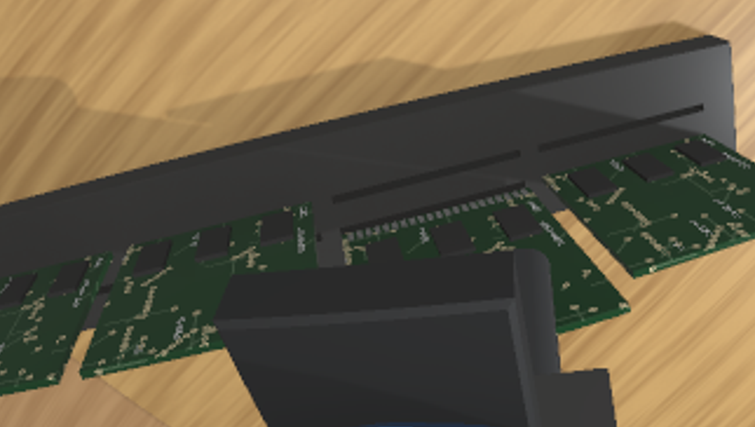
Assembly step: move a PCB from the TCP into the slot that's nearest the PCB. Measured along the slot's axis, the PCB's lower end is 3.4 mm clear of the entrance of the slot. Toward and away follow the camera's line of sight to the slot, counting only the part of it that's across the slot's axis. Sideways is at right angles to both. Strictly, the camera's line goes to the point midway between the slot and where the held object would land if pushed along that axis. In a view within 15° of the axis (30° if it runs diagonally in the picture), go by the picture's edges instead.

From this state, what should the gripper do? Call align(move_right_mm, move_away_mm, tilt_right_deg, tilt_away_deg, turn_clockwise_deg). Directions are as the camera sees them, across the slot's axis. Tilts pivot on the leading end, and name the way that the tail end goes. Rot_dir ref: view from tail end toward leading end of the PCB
align(0.0, 0.0, 0, 0, 0)
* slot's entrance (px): (434, 208)
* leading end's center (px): (436, 214)
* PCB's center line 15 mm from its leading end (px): (450, 241)
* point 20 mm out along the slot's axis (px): (452, 245)
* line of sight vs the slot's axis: 25°
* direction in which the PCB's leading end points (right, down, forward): [-0.27, -0.30, 0.91]
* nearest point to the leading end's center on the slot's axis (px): (436, 214)
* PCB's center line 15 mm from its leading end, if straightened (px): (450, 241)
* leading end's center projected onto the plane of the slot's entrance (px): (434, 208)
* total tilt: 0°
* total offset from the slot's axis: 0.0 mm
